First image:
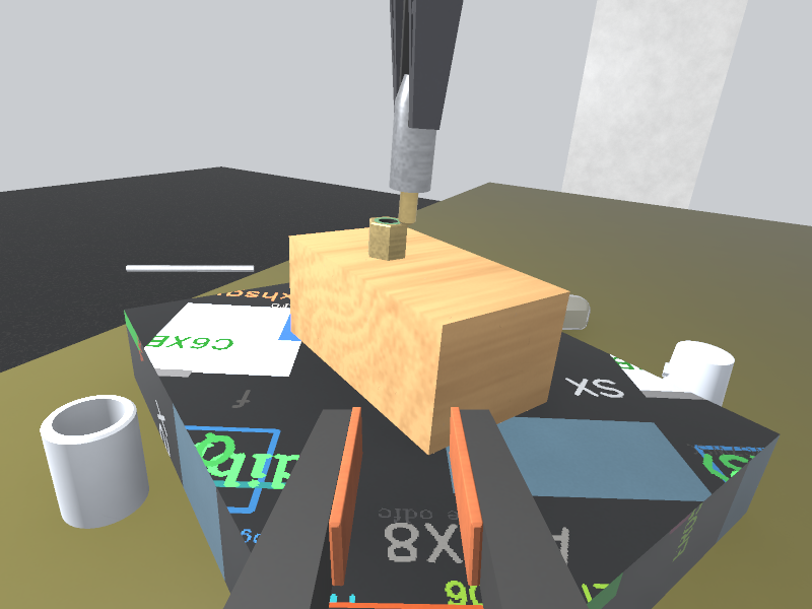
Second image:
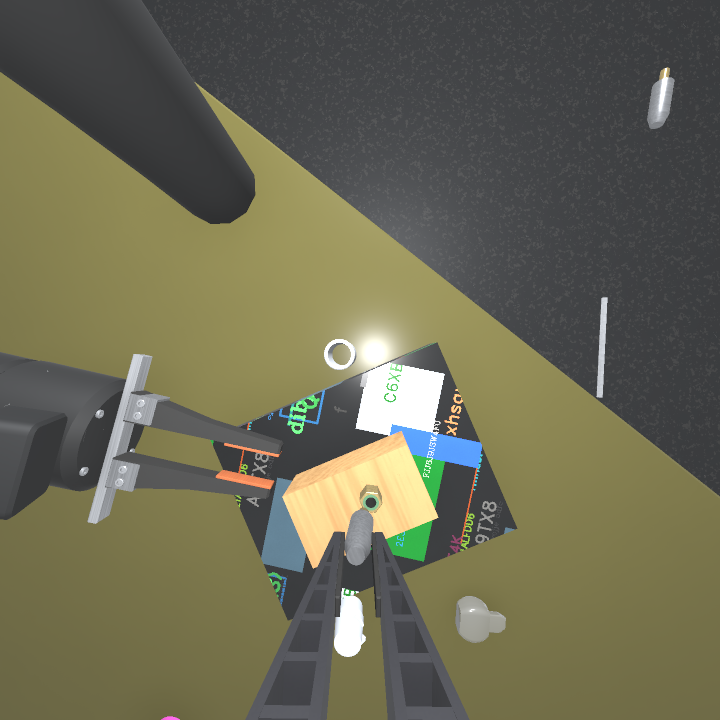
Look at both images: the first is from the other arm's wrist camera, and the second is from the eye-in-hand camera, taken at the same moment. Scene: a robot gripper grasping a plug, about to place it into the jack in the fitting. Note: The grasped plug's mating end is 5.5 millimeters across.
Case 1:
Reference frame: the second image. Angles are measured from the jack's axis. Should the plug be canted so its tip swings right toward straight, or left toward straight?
Left
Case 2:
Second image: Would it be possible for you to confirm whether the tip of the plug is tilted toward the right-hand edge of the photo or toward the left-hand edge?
It is tilted toward the right-hand edge.
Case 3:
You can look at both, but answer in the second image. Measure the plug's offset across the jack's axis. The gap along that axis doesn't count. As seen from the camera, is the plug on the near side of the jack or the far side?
far
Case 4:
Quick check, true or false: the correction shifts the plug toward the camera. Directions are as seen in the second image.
True
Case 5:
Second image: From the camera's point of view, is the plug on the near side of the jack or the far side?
The far side.
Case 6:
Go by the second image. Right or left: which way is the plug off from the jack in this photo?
It's off to the left.
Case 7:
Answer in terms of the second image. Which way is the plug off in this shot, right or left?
It's off to the left.
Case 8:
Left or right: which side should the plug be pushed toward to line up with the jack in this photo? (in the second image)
right
